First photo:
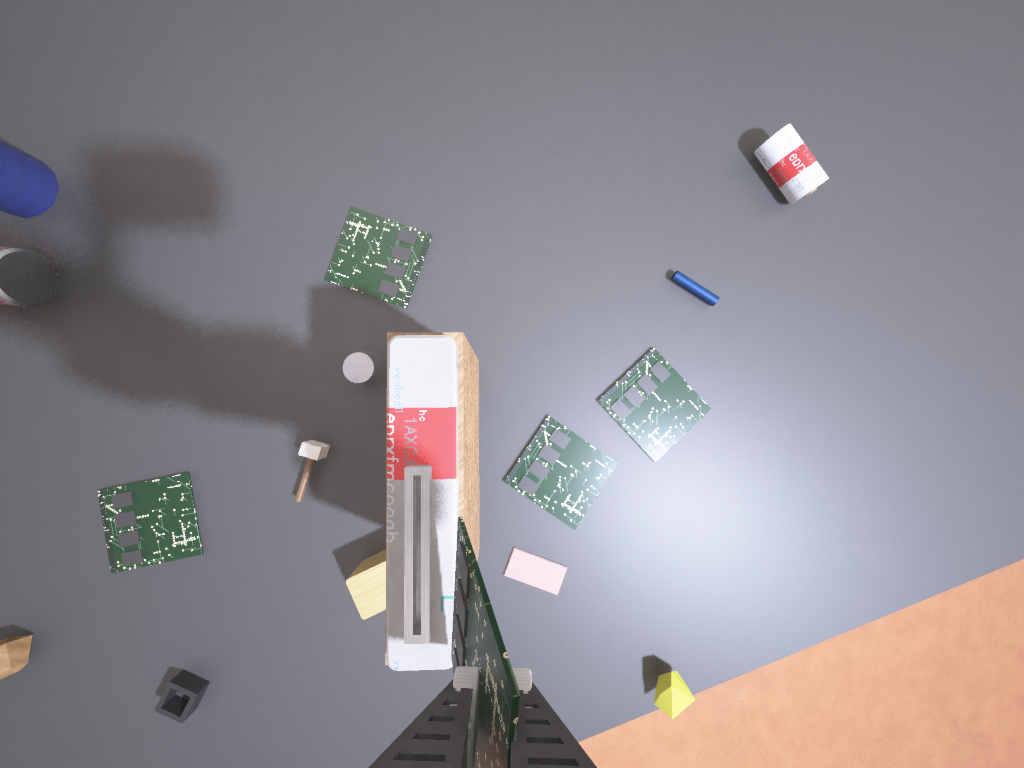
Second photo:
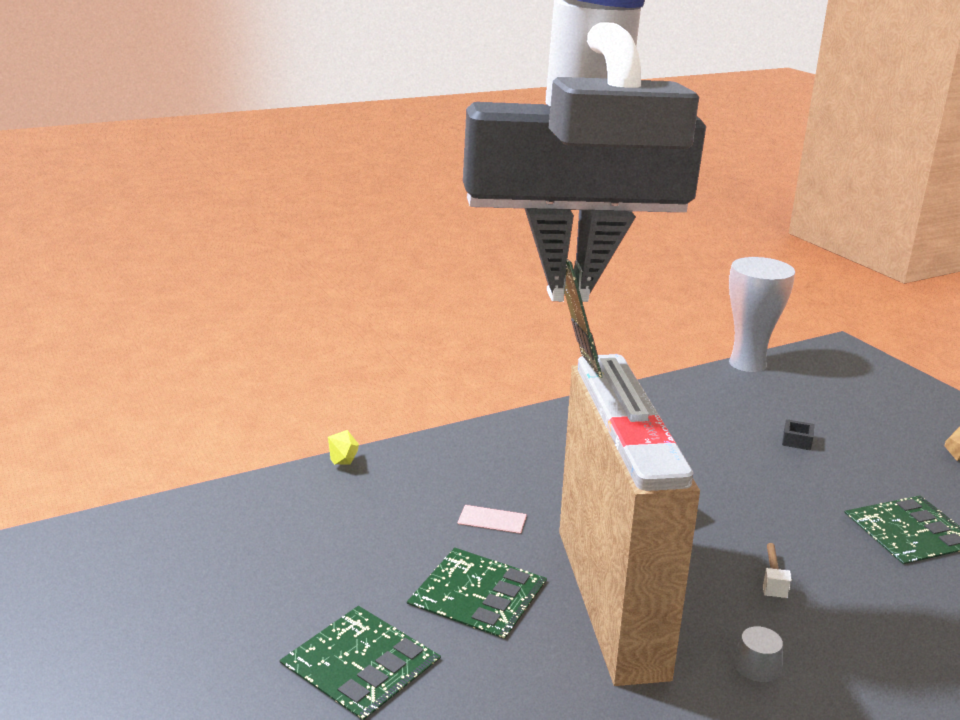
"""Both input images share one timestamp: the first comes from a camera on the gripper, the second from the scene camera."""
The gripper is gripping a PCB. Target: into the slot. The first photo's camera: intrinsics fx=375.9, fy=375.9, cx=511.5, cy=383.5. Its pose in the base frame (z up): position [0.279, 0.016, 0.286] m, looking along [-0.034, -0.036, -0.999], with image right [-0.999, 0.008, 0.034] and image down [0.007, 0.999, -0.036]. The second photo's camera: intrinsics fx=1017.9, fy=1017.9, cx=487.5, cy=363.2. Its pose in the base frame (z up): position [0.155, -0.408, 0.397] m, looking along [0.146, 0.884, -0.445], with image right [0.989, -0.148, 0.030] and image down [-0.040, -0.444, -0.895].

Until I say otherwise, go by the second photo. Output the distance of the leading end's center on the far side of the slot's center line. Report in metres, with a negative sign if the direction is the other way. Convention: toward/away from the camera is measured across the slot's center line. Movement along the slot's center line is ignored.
0.0048

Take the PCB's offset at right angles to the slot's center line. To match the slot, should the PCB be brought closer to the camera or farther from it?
Closer

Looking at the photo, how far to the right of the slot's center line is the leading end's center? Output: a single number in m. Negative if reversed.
-0.0184

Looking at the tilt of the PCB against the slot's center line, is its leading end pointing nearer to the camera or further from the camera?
Nearer

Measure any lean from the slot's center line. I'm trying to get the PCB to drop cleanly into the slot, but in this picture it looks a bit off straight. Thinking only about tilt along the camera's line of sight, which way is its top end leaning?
Away from the camera

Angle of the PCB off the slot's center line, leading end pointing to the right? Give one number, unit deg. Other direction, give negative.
19.2

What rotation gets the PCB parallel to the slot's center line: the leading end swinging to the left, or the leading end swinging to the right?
Left

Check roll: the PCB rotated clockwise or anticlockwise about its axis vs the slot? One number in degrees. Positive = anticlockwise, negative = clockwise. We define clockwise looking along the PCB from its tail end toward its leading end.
-2.3
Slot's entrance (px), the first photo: (416, 554)
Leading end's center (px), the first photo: (456, 589)
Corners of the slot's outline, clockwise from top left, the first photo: (413, 475), (421, 475), (420, 635), (412, 635)
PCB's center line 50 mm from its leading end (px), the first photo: (489, 735)
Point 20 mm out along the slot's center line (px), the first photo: (403, 579)
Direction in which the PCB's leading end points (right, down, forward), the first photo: [-0.30, -0.22, 0.93]
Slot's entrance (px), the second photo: (622, 384)
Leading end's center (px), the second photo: (591, 365)
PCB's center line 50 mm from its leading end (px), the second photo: (568, 280)
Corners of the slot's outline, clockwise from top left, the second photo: (606, 360), (611, 360), (641, 411), (635, 411)
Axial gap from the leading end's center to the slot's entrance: 0.0075 m
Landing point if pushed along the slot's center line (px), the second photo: (590, 377)
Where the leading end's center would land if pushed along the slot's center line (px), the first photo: (458, 579)

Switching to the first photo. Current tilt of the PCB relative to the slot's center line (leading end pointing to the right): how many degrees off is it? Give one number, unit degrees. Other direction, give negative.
-19.8

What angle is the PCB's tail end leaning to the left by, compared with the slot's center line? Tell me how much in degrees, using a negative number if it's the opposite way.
-19.8
